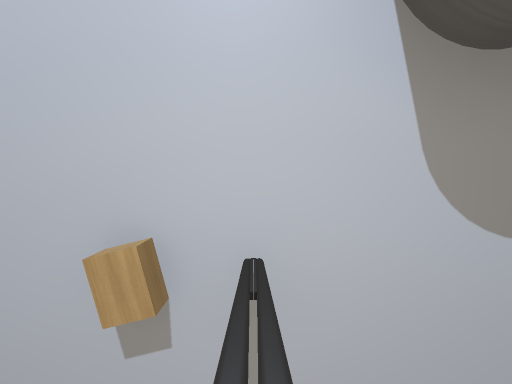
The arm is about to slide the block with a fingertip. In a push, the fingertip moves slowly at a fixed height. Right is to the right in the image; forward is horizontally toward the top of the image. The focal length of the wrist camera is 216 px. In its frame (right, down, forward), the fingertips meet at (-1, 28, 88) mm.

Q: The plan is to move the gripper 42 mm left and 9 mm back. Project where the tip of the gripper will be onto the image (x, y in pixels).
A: (151, 283)

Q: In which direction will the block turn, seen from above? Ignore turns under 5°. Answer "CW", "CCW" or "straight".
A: CW
